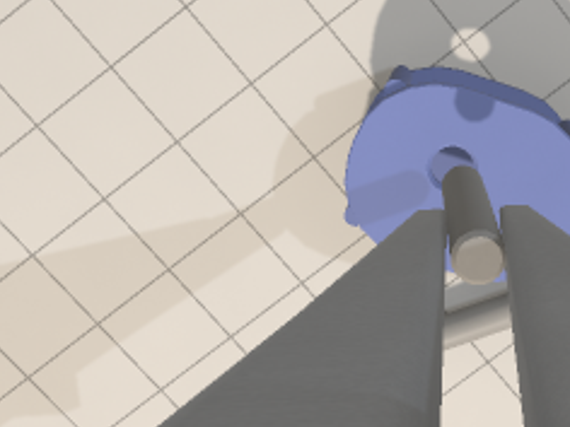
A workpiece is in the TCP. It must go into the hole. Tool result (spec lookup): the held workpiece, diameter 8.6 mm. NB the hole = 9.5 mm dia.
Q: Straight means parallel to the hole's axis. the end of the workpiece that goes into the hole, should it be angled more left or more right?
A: right
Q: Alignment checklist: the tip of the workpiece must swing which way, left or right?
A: right
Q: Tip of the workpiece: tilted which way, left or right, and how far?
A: 3° to the left
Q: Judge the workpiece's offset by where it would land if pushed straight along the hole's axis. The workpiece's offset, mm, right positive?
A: 2.2 mm
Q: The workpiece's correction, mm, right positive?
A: -2.2 mm
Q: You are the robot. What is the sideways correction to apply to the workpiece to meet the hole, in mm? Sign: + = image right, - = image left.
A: -2.2 mm
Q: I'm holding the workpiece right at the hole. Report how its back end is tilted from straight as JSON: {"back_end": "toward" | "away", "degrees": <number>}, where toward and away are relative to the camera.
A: {"back_end": "toward", "degrees": 3}
